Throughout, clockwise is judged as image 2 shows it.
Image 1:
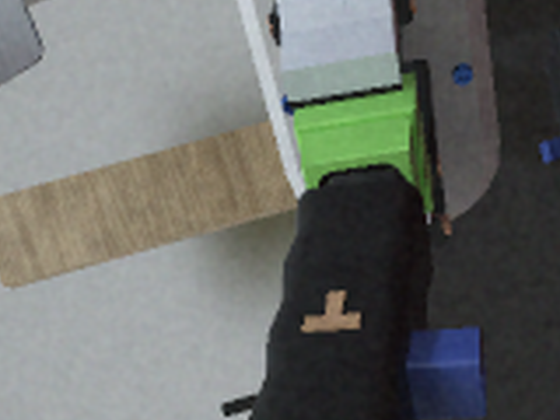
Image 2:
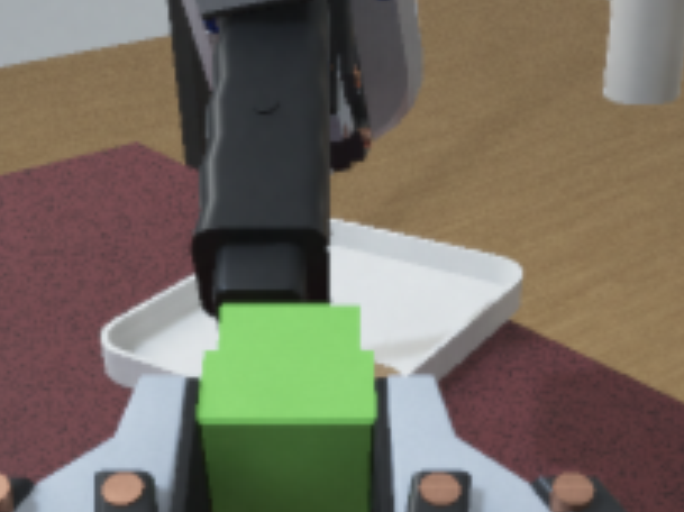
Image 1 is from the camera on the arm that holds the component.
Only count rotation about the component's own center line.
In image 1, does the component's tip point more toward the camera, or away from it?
Away
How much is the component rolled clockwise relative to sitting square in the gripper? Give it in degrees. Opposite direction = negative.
10
